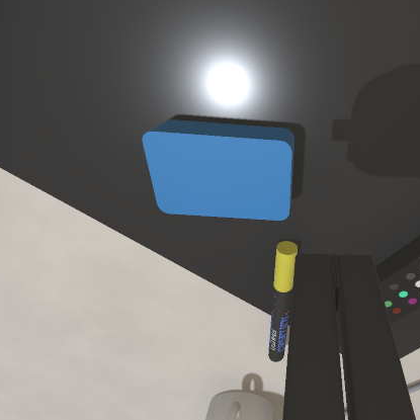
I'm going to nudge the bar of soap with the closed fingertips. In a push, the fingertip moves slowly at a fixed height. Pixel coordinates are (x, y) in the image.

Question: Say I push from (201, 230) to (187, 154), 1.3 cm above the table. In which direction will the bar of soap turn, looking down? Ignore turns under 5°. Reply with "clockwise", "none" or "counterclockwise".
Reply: clockwise

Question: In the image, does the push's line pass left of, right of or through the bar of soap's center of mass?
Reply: Left of it
